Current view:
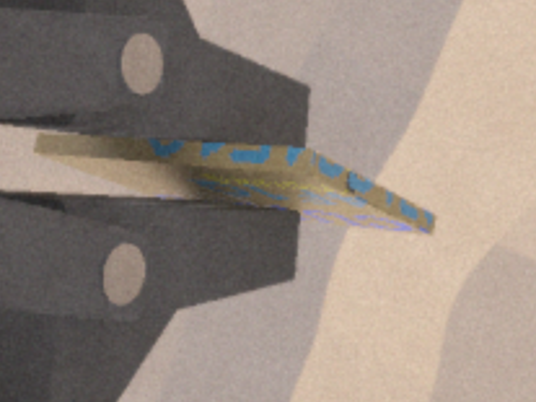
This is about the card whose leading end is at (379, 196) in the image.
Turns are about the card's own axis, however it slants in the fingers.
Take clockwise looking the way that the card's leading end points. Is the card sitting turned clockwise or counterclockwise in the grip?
counterclockwise
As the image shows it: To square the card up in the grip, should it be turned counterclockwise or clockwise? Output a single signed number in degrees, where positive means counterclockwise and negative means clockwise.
11
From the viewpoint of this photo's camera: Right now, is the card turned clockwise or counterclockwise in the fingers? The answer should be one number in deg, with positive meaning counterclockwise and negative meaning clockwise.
-11
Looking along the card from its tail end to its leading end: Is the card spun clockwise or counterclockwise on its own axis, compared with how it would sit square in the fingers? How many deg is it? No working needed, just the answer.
11 deg counterclockwise
